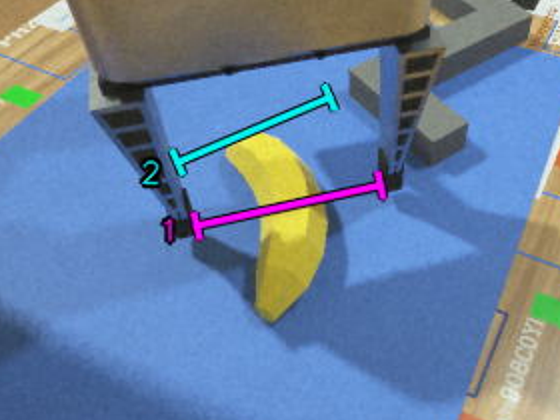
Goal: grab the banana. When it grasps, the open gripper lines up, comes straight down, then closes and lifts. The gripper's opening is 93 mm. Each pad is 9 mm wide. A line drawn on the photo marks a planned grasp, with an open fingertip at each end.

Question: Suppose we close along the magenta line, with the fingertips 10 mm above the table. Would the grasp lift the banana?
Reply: Yes.
